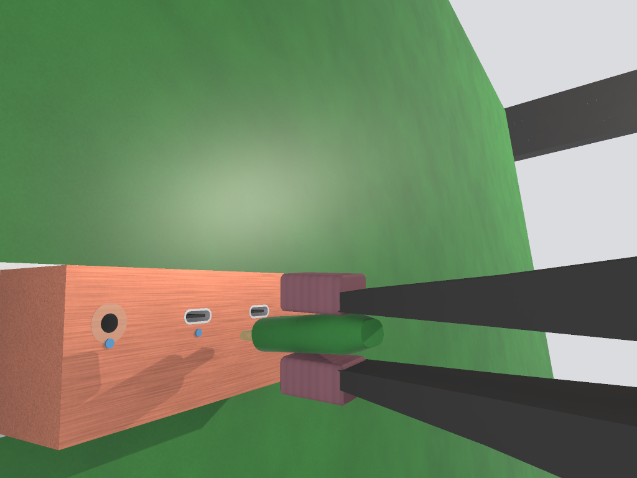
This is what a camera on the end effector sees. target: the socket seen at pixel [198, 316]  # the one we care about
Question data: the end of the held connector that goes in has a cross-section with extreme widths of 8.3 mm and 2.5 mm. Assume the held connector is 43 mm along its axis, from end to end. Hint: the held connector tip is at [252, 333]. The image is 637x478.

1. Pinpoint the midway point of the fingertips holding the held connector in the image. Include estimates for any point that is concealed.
[294, 330]

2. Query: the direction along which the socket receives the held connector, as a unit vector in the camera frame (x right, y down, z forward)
[-0.86, 0.07, 0.50]

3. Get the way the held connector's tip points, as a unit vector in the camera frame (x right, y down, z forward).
[-0.67, 0.15, 0.73]

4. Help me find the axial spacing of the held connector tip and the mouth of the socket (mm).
7.2 mm

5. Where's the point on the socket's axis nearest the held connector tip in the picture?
[219, 316]

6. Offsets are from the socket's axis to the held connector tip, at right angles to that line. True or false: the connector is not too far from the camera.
False

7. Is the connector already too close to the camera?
No

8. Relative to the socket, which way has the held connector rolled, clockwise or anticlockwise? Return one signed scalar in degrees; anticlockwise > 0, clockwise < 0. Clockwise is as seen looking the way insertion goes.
3

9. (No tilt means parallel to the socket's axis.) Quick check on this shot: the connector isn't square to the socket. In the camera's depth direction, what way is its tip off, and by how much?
Away from the camera, 18°

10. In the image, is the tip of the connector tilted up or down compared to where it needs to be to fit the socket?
down

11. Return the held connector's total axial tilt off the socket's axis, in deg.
18°
